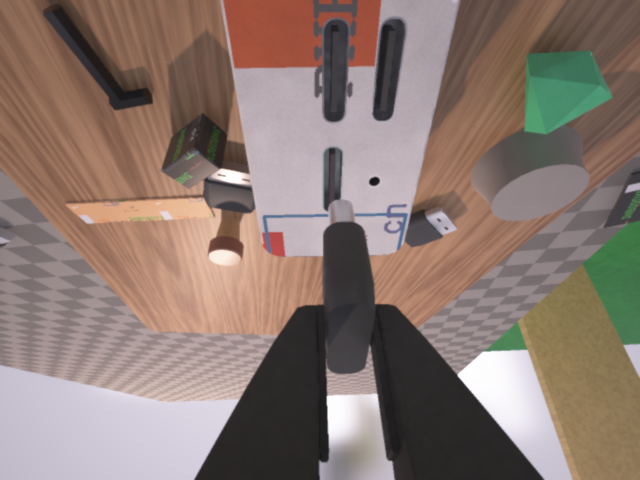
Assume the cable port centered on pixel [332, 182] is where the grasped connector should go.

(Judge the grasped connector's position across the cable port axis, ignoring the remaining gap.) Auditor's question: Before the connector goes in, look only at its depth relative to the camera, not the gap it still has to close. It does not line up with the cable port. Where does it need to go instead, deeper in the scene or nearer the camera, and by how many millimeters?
Deeper in the scene, 6.0 mm
